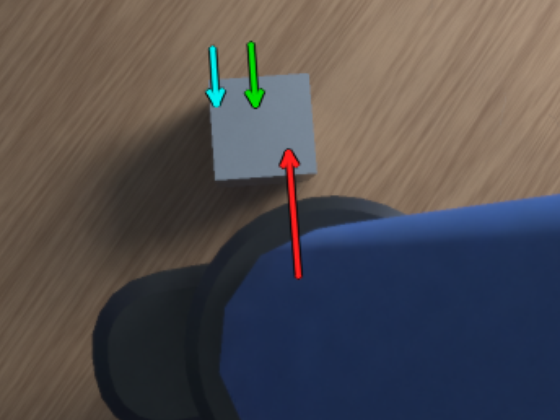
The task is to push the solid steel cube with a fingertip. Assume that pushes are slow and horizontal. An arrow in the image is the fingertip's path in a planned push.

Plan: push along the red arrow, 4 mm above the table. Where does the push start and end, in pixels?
From (298, 276) to (288, 152)

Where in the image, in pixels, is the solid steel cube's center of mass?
(260, 133)

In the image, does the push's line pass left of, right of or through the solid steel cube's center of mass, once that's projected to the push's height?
Right of it

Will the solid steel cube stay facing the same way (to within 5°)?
No.
